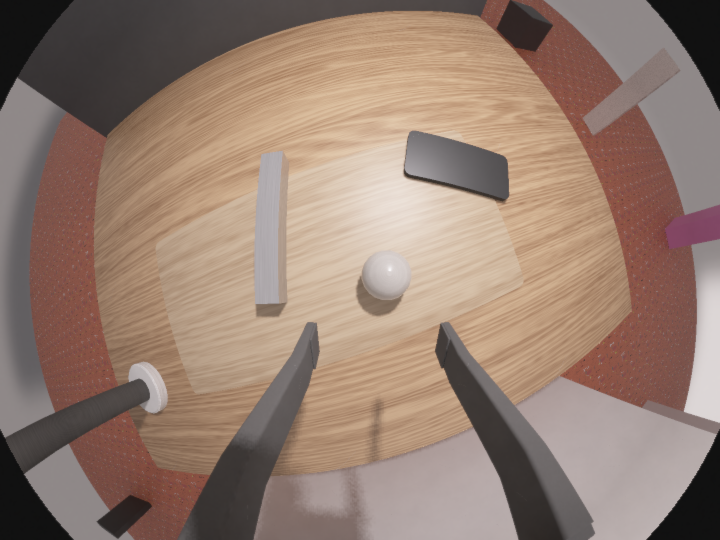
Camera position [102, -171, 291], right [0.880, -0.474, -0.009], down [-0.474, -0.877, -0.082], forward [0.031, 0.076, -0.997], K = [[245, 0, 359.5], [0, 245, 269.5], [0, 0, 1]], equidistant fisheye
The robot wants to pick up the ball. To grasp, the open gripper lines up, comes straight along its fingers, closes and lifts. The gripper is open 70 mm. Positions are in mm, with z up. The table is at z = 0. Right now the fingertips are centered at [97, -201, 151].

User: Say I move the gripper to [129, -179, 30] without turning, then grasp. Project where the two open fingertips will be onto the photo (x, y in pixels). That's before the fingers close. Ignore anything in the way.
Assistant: [355, 284] and [420, 284]

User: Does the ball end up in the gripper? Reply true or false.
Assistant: true
